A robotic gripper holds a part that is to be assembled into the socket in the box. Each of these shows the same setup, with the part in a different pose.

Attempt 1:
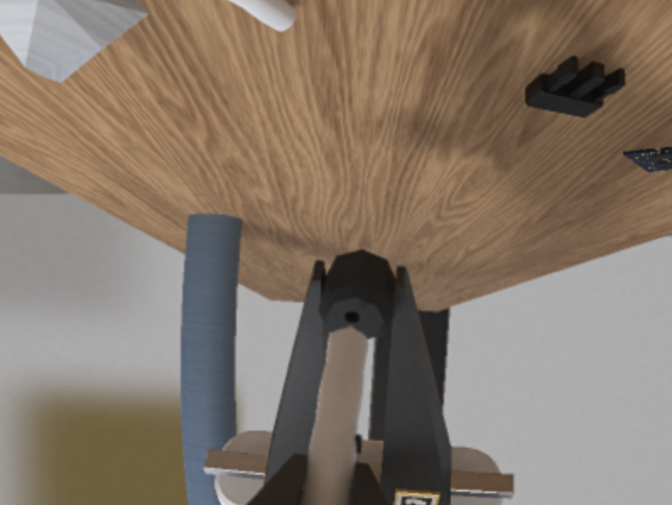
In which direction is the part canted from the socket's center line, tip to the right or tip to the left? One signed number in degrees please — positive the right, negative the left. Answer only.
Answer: 0
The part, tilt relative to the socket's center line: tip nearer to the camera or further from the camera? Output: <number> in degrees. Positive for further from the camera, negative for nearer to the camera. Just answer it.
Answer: 0
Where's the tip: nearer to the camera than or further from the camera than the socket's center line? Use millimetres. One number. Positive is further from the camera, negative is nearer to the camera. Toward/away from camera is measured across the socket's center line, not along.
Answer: 0
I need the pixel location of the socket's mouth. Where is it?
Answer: (352, 317)
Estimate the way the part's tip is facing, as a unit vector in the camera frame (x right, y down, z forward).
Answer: [0.07, -0.70, 0.71]

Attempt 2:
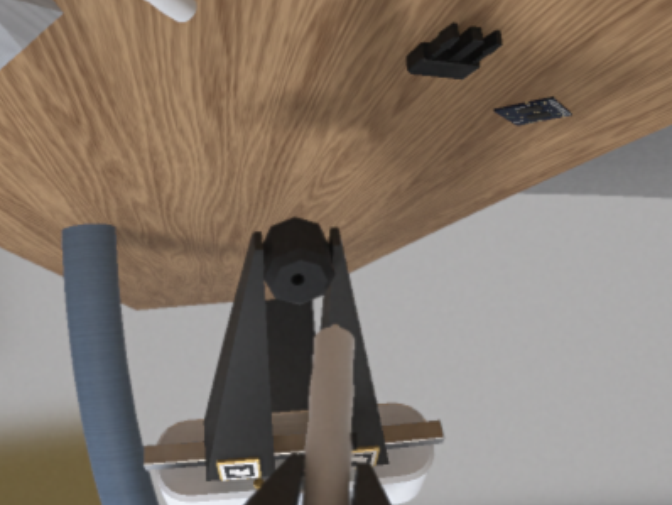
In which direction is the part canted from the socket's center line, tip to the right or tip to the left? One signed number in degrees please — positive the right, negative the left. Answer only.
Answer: 10
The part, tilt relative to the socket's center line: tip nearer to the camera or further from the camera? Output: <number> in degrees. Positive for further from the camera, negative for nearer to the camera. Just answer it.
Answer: 1
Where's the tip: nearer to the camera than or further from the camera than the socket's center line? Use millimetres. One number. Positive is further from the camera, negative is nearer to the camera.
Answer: 2
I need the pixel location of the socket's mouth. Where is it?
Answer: (297, 279)
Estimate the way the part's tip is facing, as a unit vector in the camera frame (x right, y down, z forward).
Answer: [-0.01, -0.71, 0.70]

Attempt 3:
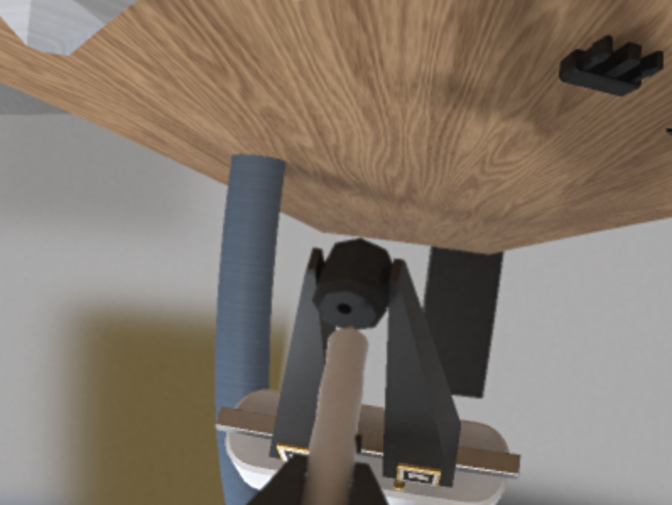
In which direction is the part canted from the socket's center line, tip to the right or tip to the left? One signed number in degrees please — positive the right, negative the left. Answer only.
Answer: -4
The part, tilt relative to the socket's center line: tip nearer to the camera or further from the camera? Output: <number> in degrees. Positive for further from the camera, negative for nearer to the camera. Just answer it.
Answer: 7
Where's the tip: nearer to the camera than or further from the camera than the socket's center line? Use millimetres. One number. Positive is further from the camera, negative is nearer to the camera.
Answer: 2
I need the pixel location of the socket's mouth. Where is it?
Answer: (344, 308)
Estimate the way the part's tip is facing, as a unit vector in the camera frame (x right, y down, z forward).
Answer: [0.07, -0.70, 0.71]

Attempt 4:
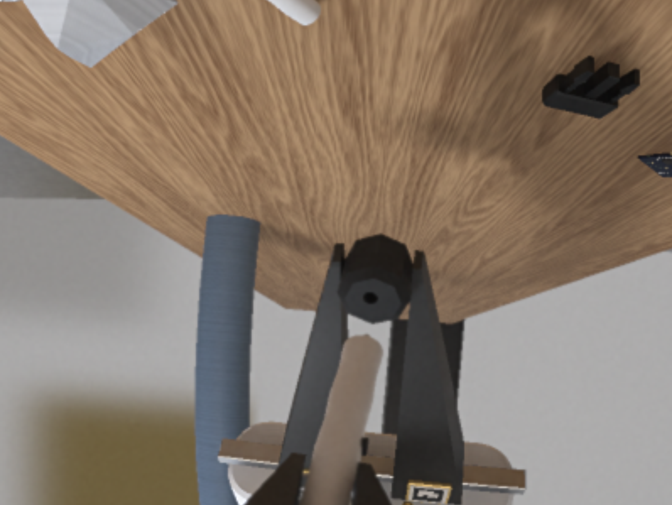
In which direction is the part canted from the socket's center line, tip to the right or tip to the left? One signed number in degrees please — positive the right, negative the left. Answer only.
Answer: 3
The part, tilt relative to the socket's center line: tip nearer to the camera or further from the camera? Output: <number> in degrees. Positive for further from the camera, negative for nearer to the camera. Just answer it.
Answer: 1
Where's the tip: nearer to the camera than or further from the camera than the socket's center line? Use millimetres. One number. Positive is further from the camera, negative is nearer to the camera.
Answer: 4
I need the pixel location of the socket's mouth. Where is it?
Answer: (370, 298)
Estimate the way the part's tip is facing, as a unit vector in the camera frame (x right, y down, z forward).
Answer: [0.15, -0.66, 0.74]

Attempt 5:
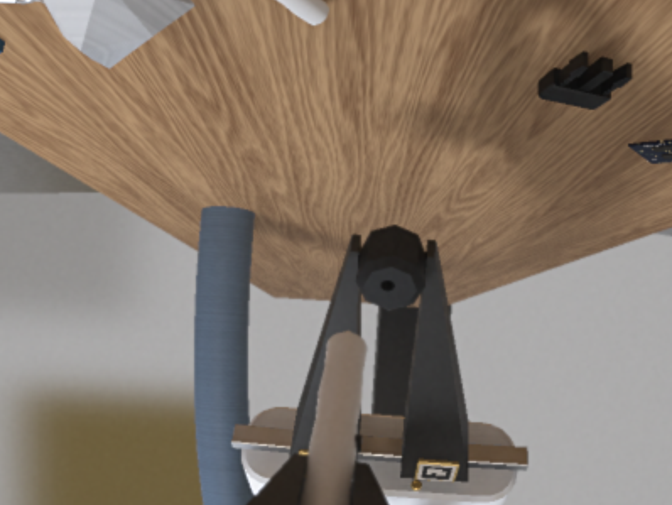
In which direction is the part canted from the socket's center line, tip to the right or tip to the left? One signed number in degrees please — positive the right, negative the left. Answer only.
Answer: 0
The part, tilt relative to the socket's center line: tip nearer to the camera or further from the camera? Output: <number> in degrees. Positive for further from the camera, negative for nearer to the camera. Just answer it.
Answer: 2
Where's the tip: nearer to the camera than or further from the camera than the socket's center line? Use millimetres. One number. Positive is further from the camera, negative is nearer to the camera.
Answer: 0
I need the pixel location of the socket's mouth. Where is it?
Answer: (387, 285)
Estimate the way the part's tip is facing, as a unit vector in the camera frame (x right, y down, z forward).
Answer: [0.06, -0.67, 0.74]
